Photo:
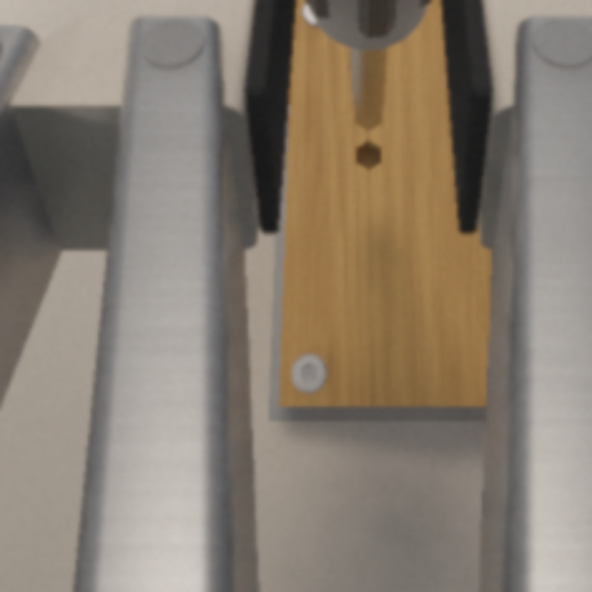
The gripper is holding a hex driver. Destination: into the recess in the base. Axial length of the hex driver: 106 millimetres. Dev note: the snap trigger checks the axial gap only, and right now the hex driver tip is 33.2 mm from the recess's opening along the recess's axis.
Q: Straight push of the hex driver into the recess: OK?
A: Yes. It's lined up and straight, so push it straight in.
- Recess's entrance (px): [368, 155]
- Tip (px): [368, 116]
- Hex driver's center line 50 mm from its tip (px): [368, 23]
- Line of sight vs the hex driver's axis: 14°
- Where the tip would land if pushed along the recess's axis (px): [368, 155]
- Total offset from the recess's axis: 0.1 mm
